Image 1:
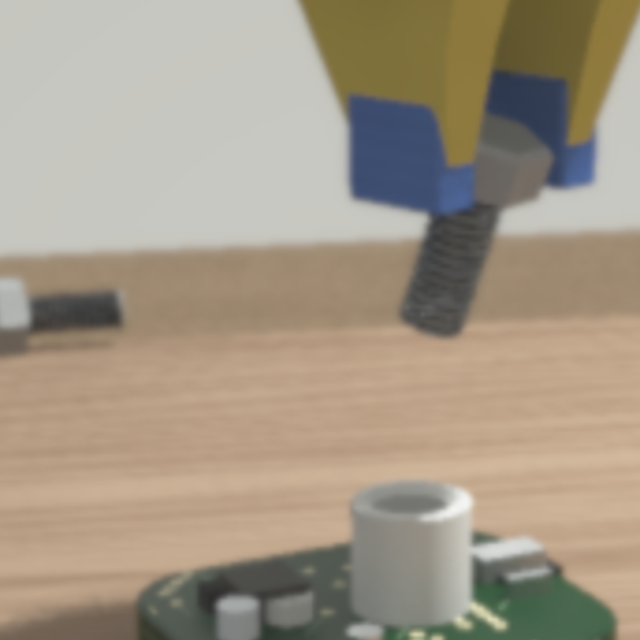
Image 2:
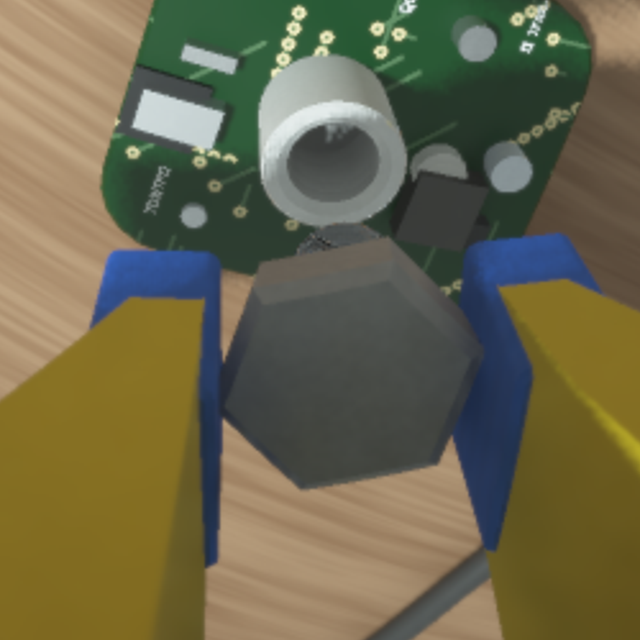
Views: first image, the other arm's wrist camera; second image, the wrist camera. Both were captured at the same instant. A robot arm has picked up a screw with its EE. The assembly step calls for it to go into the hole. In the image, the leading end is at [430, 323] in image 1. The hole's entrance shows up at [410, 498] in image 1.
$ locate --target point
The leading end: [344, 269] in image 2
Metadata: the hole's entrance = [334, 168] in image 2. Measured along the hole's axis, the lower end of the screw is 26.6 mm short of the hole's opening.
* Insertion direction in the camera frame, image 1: [0.00, 0.95, 0.31]
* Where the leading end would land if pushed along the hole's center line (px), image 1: [430, 500]

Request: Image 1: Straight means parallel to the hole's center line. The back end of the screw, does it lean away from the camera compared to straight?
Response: No

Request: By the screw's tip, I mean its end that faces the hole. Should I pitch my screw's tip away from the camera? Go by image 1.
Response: No.

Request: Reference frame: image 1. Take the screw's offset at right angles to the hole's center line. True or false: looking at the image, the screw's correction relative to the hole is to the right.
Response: False

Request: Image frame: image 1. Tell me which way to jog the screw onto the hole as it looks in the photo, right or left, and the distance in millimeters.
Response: Left, 2.9 millimeters

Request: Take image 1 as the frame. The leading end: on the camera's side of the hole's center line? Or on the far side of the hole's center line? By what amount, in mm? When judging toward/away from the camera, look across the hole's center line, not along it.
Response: 0.9 mm to the camera's side

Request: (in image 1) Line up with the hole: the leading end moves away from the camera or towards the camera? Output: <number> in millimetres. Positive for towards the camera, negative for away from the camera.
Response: -0.9

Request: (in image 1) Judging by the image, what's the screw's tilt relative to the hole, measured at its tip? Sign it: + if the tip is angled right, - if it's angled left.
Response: -17°
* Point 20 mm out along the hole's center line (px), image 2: [351, 255]
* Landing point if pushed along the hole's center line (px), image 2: [322, 149]
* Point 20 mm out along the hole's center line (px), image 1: [410, 366]
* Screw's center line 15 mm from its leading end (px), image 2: [345, 317]

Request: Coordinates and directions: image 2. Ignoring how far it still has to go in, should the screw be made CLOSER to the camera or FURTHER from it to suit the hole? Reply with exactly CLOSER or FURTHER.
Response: FURTHER

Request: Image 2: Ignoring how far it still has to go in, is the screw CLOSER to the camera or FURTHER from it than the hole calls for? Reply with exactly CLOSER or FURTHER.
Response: CLOSER
